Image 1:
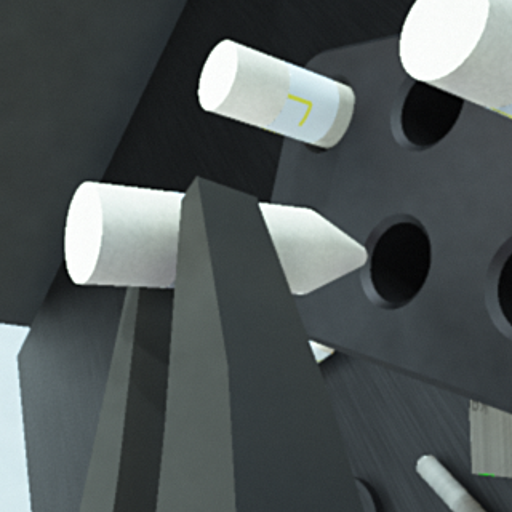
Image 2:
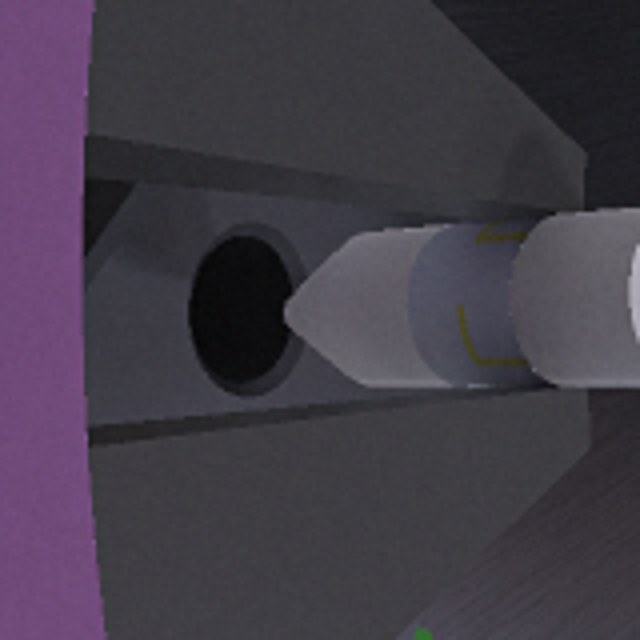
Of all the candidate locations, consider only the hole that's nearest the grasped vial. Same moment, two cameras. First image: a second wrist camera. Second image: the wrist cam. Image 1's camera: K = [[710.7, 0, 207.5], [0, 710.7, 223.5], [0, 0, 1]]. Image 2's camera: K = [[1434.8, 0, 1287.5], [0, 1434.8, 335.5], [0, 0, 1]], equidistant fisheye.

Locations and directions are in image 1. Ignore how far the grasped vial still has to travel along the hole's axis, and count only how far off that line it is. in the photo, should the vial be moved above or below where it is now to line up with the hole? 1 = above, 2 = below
1

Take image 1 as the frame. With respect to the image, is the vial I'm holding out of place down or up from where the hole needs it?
down

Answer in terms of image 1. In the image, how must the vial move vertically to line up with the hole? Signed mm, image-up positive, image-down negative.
+0.7 mm

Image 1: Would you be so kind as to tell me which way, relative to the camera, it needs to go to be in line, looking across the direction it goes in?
Away from the camera

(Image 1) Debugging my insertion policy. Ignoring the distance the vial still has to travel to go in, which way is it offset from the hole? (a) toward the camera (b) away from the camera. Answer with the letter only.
a

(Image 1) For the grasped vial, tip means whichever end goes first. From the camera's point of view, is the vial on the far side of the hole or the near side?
The near side

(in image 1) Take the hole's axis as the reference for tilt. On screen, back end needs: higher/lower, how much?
Higher, 6°

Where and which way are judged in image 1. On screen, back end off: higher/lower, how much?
Lower, 6°

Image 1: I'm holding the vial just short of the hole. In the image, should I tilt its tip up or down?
Down
